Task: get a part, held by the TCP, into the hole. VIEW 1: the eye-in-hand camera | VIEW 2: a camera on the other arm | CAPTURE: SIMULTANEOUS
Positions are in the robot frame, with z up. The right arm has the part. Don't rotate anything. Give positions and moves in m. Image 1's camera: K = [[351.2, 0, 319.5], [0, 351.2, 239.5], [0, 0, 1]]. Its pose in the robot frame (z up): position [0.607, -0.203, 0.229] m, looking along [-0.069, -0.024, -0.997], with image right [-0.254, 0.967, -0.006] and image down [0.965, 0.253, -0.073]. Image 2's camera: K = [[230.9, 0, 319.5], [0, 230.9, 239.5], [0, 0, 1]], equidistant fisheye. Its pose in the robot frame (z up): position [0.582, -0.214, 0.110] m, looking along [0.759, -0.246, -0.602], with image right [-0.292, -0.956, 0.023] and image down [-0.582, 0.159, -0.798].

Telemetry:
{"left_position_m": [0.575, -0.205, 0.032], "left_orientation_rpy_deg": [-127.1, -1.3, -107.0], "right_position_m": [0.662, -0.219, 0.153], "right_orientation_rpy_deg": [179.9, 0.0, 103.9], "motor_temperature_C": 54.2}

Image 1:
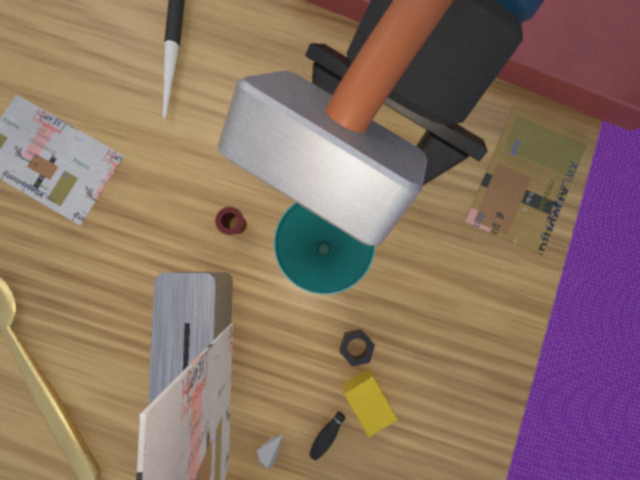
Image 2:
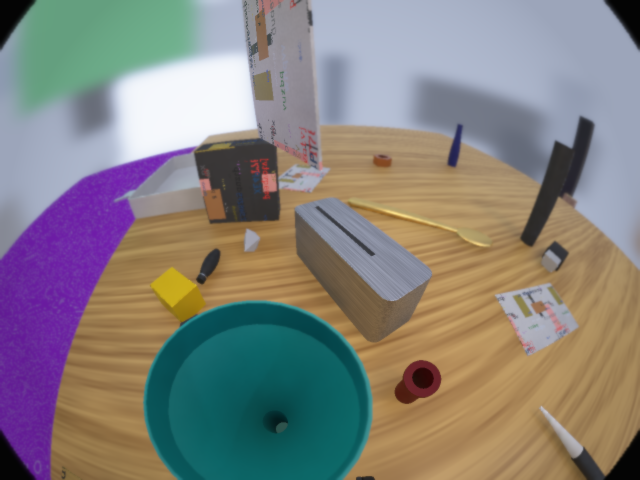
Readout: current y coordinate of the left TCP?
-0.205 m
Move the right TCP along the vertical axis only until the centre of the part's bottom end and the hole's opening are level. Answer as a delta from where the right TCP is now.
[0.000, 0.000, -0.052]
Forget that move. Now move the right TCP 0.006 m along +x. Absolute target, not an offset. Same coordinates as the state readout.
[0.668, -0.219, 0.153]
